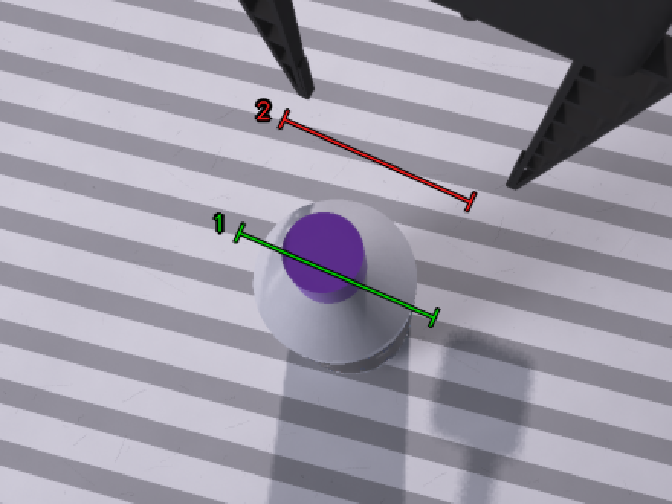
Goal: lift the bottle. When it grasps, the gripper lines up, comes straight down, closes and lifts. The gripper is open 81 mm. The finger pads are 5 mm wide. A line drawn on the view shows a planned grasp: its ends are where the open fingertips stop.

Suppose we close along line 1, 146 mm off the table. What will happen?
It's held firmly, and lifts cleanly.
